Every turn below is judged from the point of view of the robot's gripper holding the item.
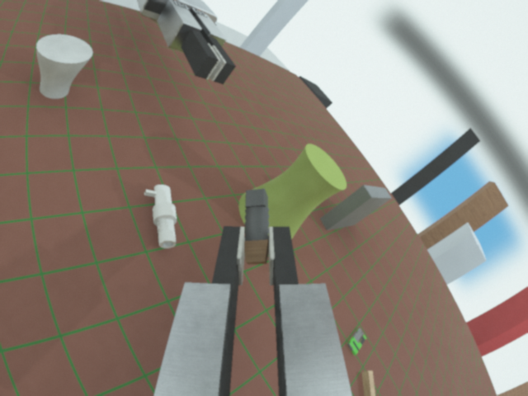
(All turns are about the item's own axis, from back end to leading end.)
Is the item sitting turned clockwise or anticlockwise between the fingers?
Anticlockwise
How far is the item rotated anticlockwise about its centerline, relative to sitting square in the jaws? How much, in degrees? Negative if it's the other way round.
12.0
